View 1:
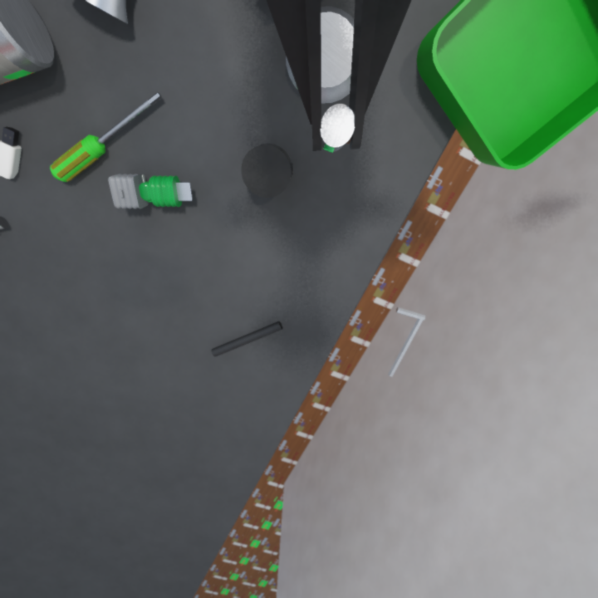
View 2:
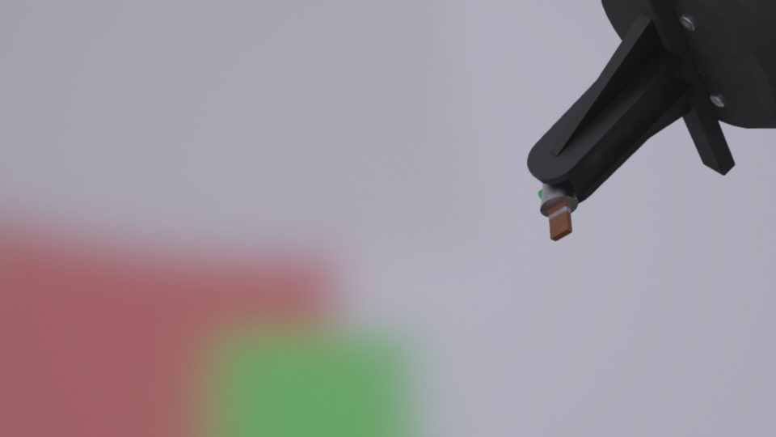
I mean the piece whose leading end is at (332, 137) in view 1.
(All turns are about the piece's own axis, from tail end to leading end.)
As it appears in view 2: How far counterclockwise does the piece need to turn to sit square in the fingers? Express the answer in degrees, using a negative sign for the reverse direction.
-22.0
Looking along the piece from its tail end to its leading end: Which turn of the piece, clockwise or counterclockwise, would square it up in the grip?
Counterclockwise
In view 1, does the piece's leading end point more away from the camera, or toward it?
Away
